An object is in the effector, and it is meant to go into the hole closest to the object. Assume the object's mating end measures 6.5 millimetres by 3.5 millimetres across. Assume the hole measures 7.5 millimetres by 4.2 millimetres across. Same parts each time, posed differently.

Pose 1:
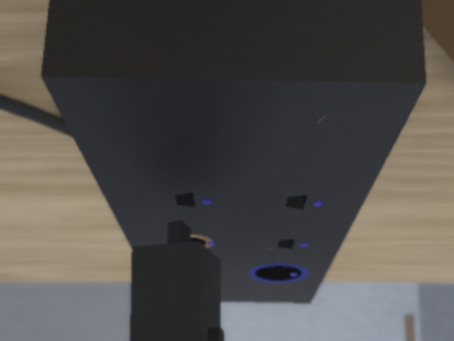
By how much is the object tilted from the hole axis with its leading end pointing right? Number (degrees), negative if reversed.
-2
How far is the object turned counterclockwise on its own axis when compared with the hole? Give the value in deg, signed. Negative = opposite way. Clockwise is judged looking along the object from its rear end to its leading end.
15
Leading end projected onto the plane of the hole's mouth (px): (179, 199)

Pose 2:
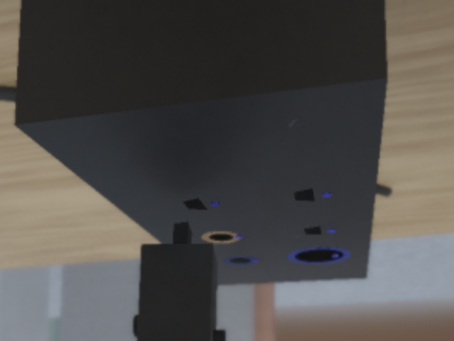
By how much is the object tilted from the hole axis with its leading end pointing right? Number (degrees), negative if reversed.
1
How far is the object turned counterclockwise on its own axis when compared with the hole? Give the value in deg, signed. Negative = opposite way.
-10
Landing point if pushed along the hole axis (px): (182, 203)
